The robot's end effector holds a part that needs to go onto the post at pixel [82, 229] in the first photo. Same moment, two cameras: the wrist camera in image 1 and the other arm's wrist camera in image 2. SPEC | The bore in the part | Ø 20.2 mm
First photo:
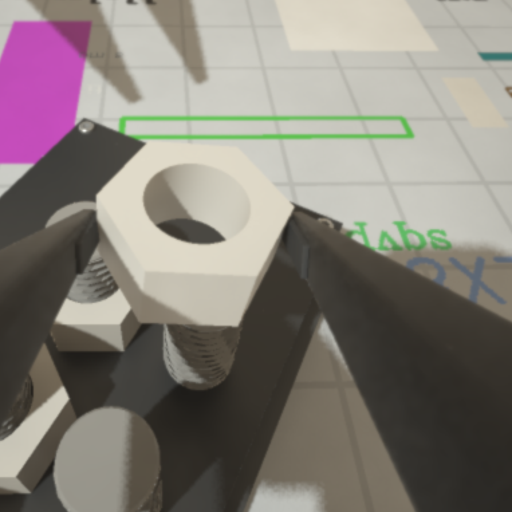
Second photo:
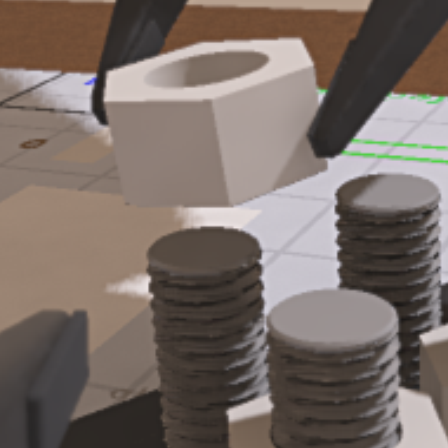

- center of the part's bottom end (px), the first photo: (186, 255)
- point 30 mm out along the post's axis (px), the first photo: (64, 142)
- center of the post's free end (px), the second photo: (331, 314)
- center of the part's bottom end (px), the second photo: (223, 169)
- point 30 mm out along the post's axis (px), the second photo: (323, 117)
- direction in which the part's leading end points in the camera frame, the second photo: [0.16, 0.92, 0.37]
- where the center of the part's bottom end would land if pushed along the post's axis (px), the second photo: (229, 250)
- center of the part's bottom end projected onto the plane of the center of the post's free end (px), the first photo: (184, 289)
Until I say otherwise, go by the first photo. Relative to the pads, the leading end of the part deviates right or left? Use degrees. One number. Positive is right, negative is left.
-7
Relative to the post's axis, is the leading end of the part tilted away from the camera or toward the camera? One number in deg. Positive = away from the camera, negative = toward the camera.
-2
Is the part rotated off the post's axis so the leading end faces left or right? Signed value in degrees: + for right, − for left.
-5
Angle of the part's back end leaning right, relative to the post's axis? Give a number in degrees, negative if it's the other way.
5
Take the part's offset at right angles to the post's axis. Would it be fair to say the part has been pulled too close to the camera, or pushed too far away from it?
pulled
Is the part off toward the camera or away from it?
toward
